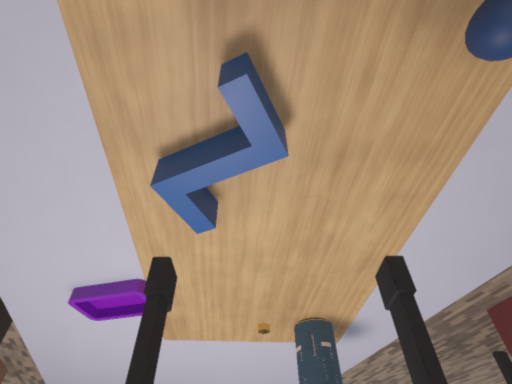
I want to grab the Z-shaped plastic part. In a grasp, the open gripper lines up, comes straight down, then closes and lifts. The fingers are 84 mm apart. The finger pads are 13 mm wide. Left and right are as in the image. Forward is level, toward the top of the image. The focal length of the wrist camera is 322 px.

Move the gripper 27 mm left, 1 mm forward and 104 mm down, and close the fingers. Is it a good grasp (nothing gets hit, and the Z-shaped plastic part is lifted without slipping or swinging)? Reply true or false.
true

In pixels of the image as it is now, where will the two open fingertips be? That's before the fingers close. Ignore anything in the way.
[159, 123] and [291, 123]

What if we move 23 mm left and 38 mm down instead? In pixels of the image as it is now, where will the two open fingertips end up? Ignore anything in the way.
[140, 200] and [311, 199]

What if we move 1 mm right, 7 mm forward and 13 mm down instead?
[180, 232] and [377, 231]

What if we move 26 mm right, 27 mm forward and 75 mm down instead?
[239, 111] and [402, 111]

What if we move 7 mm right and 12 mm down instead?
[195, 243] and [387, 242]

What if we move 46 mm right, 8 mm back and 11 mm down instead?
[284, 254] and [469, 253]

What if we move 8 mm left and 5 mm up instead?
[153, 277] and [364, 276]

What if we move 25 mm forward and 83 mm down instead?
[191, 108] and [347, 107]

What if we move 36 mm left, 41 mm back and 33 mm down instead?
[134, 257] and [281, 256]
